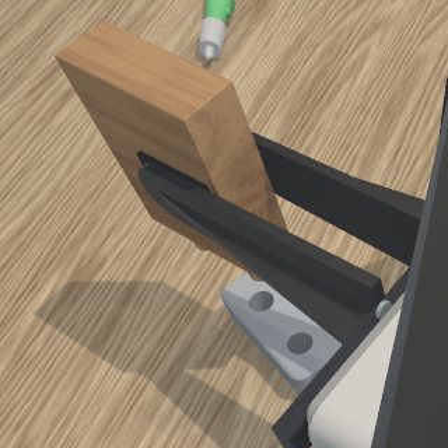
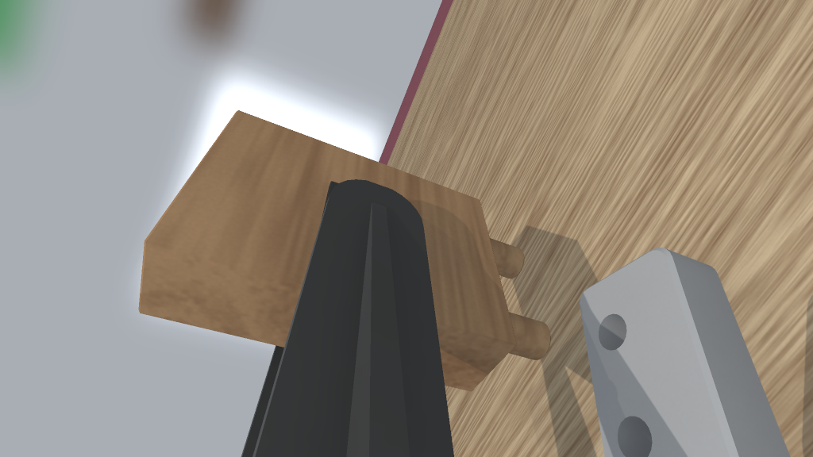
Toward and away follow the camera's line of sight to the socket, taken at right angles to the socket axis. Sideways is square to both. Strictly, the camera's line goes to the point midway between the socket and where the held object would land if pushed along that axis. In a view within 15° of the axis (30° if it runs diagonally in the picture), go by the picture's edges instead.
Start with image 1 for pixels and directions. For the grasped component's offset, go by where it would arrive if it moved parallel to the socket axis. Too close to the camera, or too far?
Too far.
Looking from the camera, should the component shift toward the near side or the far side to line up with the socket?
Near side
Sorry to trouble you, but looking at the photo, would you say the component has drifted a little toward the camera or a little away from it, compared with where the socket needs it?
away
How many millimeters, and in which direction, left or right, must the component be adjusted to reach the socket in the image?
4.6 mm, right
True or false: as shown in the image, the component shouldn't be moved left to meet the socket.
True
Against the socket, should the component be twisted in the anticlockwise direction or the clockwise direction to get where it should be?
clockwise
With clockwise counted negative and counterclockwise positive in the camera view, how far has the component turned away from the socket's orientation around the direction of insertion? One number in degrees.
+15°
